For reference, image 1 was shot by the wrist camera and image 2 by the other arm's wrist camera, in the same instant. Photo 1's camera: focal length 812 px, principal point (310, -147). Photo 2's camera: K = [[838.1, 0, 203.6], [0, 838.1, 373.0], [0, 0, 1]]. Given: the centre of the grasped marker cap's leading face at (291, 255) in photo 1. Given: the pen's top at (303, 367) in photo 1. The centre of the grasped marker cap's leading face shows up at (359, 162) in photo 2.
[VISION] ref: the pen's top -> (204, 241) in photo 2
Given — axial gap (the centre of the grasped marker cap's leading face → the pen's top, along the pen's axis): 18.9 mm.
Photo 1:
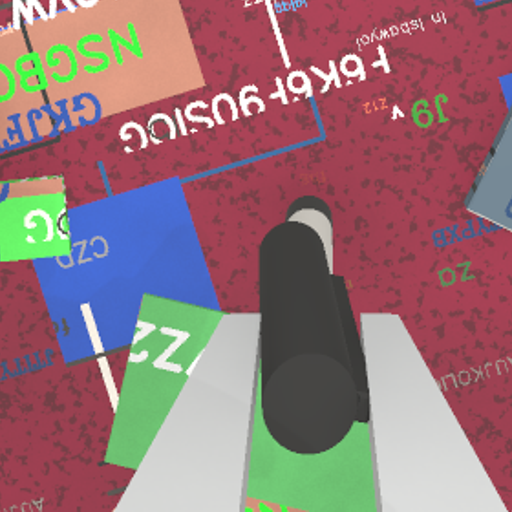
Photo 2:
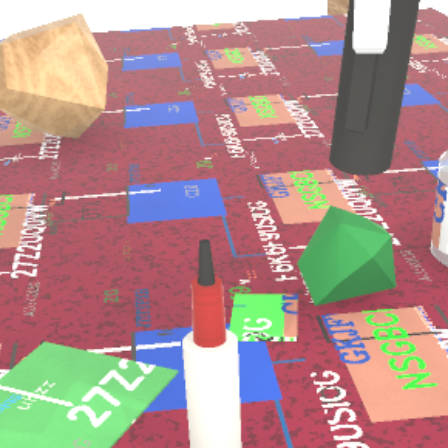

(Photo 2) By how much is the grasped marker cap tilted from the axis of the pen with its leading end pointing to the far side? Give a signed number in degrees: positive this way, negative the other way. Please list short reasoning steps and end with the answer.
Leading end at (359, 162)
20 mm back along its center line: (374, 68)
If it were straight, that would be at (364, 65)
The difference has a component of 2.5 px to the near side
At about 1.26 px/mm, that's 2.5 / 1.26 = 2.0 mm
Its rear end leans asin(2.0 / 20) = 6° that way, so its leading end points to the far side
=> 6

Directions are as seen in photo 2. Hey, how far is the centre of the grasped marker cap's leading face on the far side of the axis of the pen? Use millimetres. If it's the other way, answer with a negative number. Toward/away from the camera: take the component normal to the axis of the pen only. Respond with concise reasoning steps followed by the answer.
Photo 2: leading end at (359, 162), pen at (204, 241)
Photo 1: leading end at (291, 255), pen at (303, 367)
Let g be the gap along the axis, d the offset away from photo 2's camera, and s the offset to the right in photo 2
s ≈ 34.7 mm
In photo 2 it looks 14.8 mm out along the axis: 0.92 g + 0.4 d - 0.04 s = 14.8
In photo 1 it looks -3.1 mm across the axis (right is positive): -0.98 d - 0.17 s = -3.1
Solving: g = 18.8 mm, d = -2.9 mm
=> -2.9

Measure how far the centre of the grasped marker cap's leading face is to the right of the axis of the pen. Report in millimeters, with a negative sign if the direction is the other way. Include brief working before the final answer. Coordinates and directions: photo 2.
Leading end at (359, 162), pen at (204, 241)
Gap along the axis ≈ 18.9 mm
Pushed straight on, it lands at (355, 244)
Its miss has a component of 151.3 px right
Scale that way ≈ 4.36 px/mm
Offset = 151.3 / 4.36 = 34.7 mm
=> 34.7

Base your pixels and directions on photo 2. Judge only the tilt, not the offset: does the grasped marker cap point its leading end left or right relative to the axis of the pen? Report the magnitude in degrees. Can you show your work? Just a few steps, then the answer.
Leading end at (359, 162)
20 mm back along its center line: (374, 68)
If it were straight, that would be at (364, 65)
The difference has a component of 8.6 px right
At about 5.05 px/mm, that's 8.6 / 5.05 = 1.7 mm
Its rear end leans asin(1.7 / 20) = 5° that way, so its leading end points left
=> left, 5°

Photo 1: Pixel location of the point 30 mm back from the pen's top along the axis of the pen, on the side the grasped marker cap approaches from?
(300, 473)

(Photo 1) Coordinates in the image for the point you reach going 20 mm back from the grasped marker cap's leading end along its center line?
(297, 302)

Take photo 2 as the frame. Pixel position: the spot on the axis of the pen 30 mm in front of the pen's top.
(197, 111)

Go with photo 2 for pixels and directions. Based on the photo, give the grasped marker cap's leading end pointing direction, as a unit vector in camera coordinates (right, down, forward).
[-0.03, 0.78, 0.63]

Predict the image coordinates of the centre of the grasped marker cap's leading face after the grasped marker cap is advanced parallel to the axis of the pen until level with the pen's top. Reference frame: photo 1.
(294, 211)
